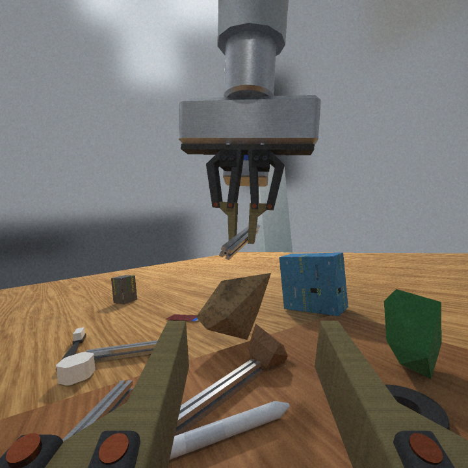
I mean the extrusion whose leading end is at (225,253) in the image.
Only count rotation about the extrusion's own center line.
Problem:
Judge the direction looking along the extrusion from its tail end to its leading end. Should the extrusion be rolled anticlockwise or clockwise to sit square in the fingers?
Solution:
clockwise
